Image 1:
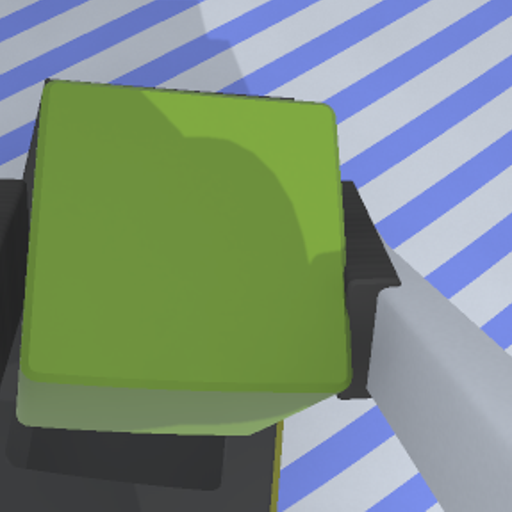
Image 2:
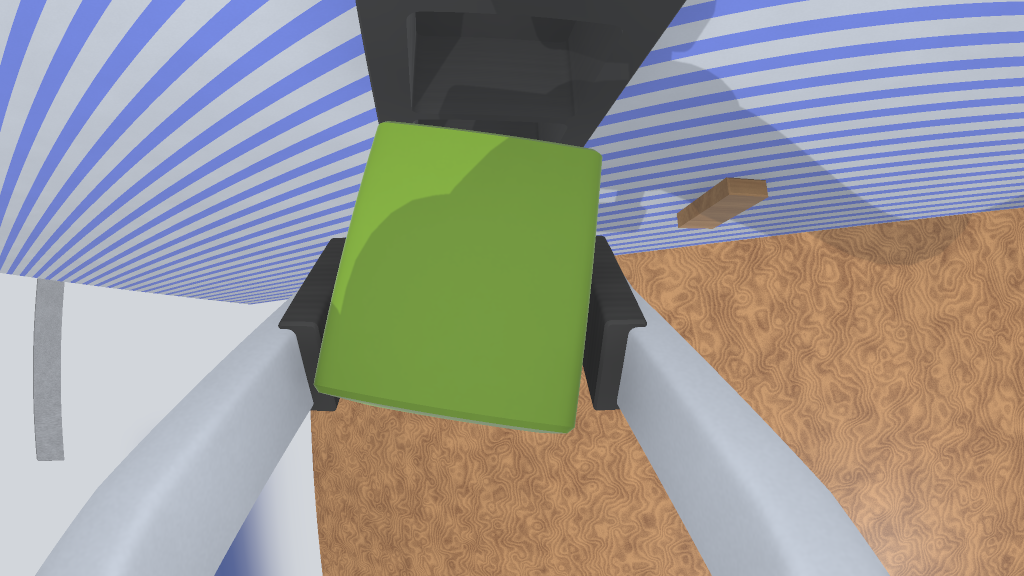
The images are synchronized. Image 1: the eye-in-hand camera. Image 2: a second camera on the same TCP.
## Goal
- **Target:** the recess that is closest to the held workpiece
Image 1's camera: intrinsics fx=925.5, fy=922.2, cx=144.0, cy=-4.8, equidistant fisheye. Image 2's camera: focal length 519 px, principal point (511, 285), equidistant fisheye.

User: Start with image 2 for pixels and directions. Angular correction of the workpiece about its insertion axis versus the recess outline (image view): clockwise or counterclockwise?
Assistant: clockwise
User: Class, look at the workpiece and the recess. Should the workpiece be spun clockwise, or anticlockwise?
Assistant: clockwise
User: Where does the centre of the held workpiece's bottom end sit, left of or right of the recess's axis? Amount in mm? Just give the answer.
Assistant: left, 3.9 mm
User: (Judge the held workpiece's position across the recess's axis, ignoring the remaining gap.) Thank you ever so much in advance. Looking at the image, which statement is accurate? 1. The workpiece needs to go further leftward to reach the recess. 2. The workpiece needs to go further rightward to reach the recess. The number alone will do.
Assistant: 2
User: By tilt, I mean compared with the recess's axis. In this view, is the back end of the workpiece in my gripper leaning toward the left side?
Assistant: Yes
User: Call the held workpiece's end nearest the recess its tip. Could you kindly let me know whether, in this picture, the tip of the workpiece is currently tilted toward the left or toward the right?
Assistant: The tip is tilted toward the right.
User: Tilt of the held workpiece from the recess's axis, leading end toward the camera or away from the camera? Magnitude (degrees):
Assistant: away, 7.9 deg
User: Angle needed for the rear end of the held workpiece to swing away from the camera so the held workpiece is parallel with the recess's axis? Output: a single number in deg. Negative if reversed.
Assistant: 7.9
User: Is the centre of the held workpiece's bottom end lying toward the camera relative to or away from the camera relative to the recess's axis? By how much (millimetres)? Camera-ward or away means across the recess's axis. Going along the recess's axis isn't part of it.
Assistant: away, 3.3 mm
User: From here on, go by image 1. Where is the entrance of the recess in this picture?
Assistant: (126, 379)
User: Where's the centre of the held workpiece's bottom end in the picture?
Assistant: (141, 318)
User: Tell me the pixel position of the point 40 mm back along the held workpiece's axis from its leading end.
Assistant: (183, 248)
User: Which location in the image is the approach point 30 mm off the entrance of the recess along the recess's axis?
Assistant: (116, 325)
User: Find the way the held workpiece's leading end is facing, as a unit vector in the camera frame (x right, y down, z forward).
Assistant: [-0.14, 0.55, 0.83]
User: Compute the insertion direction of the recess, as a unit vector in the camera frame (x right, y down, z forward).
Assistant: [0.03, 0.66, 0.75]
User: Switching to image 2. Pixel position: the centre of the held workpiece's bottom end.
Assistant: (488, 183)
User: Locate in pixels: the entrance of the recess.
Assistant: (504, 72)
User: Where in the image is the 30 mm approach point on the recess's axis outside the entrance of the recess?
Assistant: (508, 202)
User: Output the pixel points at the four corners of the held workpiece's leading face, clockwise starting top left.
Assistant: (383, 120), (598, 149), (566, 231), (410, 208)
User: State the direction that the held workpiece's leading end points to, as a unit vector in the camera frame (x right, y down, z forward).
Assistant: [0.14, -0.95, 0.28]
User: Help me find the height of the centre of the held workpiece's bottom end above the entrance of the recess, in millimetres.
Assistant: 24.6 mm
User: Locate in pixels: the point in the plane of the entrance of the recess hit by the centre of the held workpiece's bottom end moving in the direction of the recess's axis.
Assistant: (487, 80)
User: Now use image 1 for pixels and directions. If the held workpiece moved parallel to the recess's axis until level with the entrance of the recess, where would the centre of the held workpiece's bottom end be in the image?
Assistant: (146, 363)
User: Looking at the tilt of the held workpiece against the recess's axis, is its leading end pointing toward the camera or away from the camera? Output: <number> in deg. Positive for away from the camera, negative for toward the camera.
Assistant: 9.1
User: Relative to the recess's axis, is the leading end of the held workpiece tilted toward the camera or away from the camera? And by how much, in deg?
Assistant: away, 9.1 deg
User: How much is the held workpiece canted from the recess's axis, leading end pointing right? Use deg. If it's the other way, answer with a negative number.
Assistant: -8.8
